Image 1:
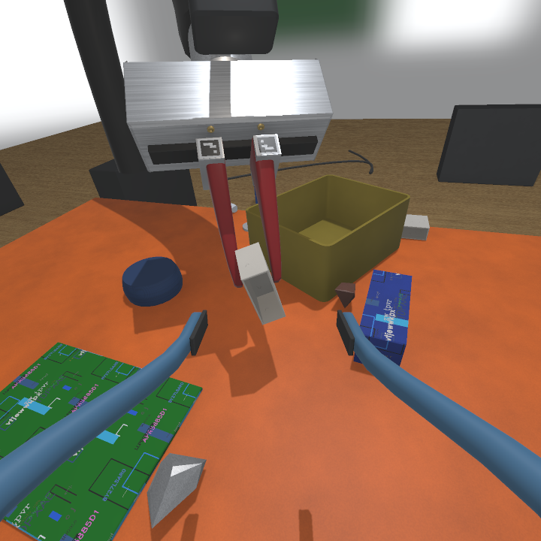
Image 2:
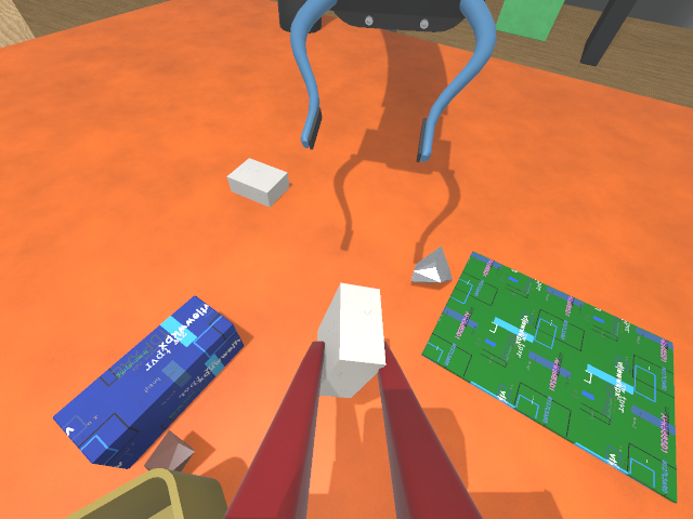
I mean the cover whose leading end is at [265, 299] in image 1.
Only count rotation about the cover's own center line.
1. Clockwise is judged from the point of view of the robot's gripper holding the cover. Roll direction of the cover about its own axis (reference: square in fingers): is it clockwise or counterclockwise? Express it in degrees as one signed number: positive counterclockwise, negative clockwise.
-16.2

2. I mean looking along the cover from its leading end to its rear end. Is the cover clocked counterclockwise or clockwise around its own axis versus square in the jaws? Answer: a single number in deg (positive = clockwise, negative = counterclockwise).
-16.2

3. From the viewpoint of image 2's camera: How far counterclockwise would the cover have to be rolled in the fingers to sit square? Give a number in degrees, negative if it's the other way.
16.2
